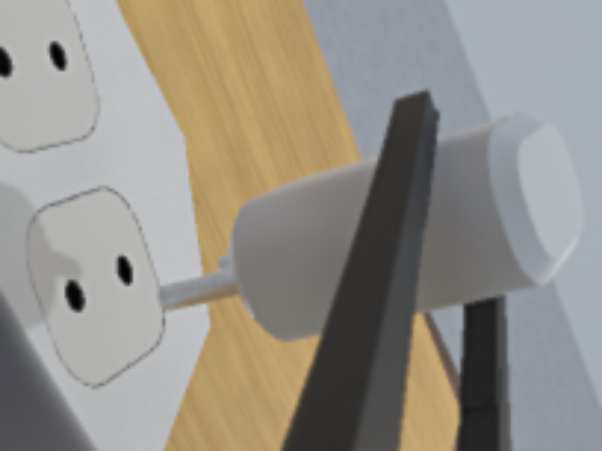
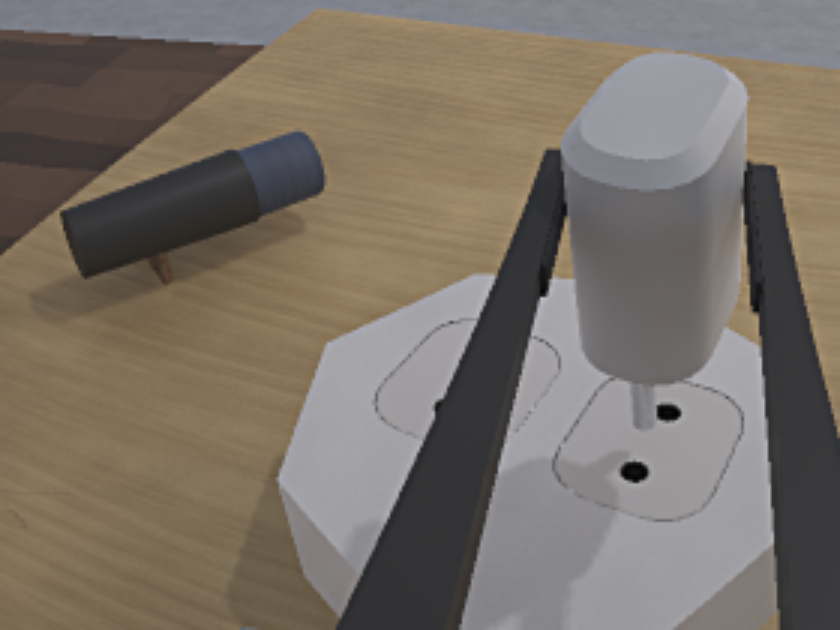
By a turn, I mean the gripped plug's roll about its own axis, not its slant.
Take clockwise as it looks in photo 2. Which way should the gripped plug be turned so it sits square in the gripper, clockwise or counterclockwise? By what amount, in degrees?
18° counterclockwise
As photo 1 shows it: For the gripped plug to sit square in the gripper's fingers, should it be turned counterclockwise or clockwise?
counterclockwise
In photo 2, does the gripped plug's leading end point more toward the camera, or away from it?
away
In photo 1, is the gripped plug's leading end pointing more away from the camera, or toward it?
away
